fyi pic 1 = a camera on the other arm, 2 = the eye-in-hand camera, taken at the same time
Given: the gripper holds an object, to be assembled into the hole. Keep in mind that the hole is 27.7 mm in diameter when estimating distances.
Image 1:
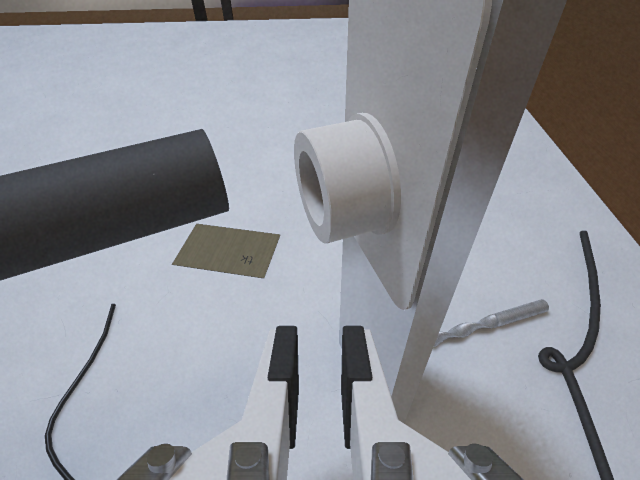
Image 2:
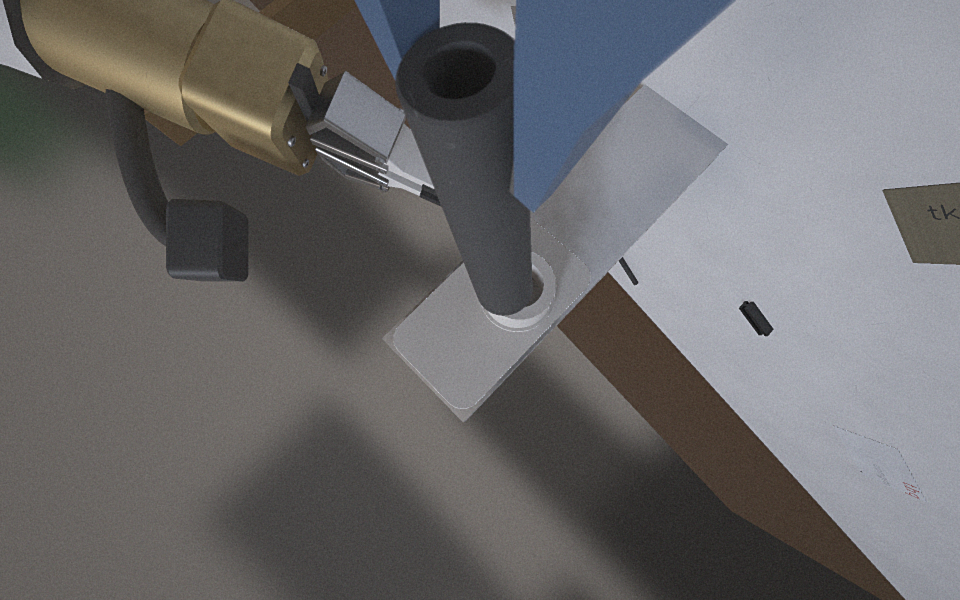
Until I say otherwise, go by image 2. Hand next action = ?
Swing the object's back end 5° to the right and 3° nearer to the camera, pivoting on its tip. Shift the object 7.3 mm to the right and 12.9 mm further from the camera. Then slide it straight in.
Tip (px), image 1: (215, 171)
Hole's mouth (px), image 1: (310, 189)
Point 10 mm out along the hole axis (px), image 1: (284, 195)
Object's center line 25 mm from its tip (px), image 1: (134, 192)
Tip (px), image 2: (504, 288)
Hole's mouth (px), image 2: (518, 283)
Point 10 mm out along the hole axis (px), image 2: (519, 278)
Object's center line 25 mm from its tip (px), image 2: (500, 268)
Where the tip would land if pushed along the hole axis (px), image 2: (503, 304)
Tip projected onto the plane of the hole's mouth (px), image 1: (307, 151)
